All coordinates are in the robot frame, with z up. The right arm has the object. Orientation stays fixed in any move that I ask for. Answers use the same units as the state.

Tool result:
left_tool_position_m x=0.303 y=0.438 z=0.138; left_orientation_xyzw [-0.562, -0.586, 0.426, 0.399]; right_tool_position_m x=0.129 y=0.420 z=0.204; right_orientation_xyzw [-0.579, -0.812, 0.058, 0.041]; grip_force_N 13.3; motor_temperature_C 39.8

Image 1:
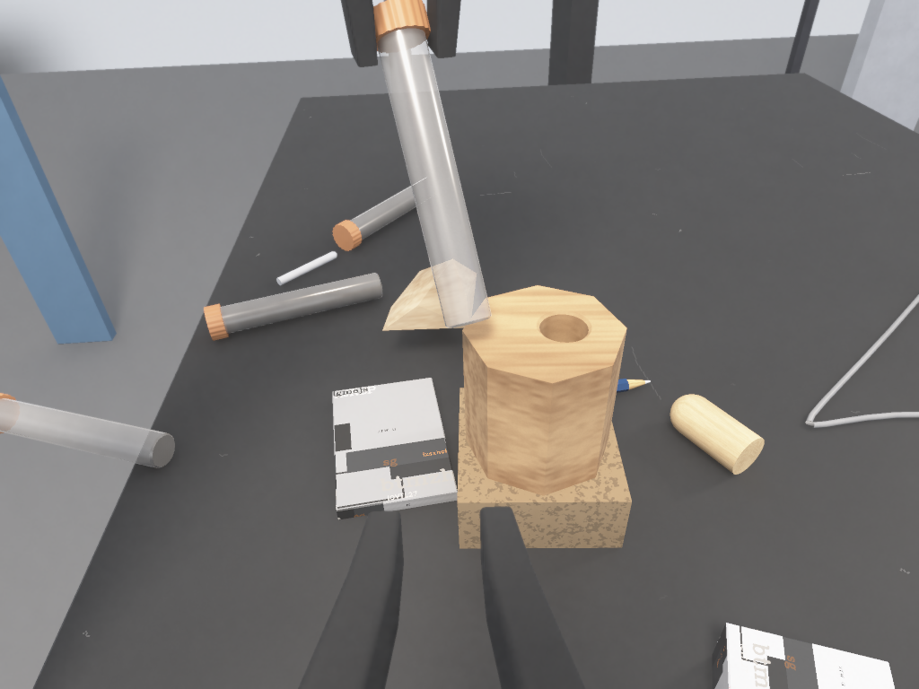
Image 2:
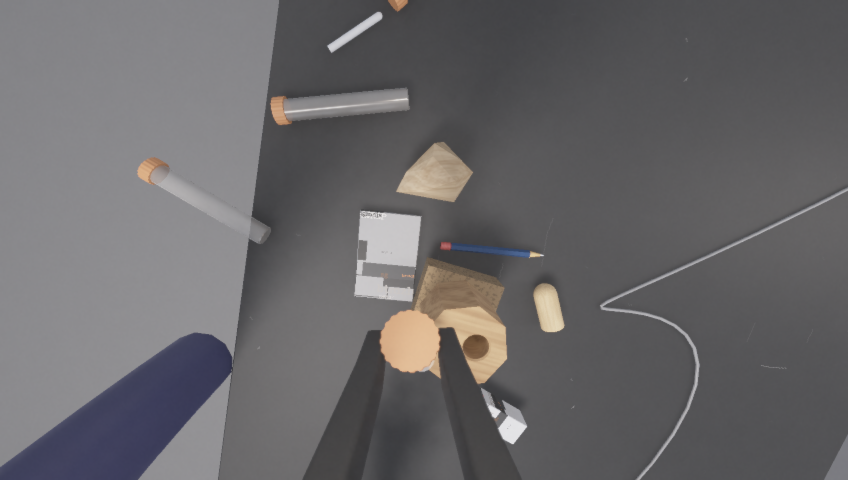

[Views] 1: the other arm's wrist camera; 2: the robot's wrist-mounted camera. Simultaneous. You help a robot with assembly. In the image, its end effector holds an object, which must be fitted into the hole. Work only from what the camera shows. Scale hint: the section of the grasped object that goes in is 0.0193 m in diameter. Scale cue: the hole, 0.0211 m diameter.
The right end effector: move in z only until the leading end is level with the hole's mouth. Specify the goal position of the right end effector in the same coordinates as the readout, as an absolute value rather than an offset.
x=0.129 y=0.420 z=0.192
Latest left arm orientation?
[-0.562, -0.586, 0.426, 0.399]
